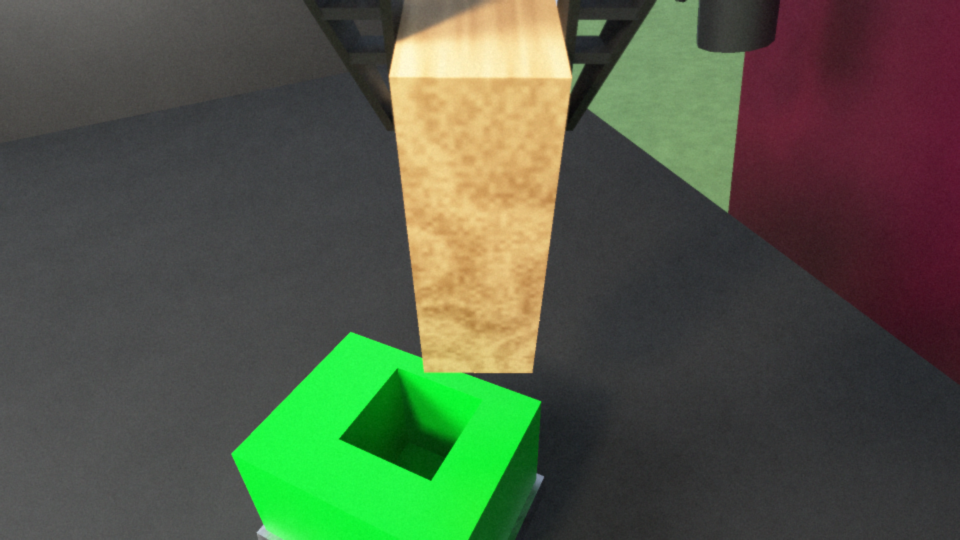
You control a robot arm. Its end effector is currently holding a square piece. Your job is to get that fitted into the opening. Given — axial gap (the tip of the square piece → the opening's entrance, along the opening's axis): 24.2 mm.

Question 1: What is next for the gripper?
Tilt the square piece's tail end 10.7° away from the viewer, pivoting on its leading end. Turn it 26.7° clockwise, as seen from its tail end. Move the square piece 17.9 mm to the left and 5.1 mm toward the viewer. Then push it straight in.
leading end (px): (478, 329)
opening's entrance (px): (412, 418)
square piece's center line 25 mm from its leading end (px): (478, 257)
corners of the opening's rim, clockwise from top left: (397, 367), (482, 399), (431, 481), (338, 439)
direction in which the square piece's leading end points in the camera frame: [-0.01, 0.67, 0.74]
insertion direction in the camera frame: [0.02, 0.80, 0.60]
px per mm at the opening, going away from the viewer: 3.1
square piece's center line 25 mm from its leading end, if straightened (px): (475, 242)
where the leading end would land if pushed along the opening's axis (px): (480, 396)
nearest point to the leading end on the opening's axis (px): (403, 351)
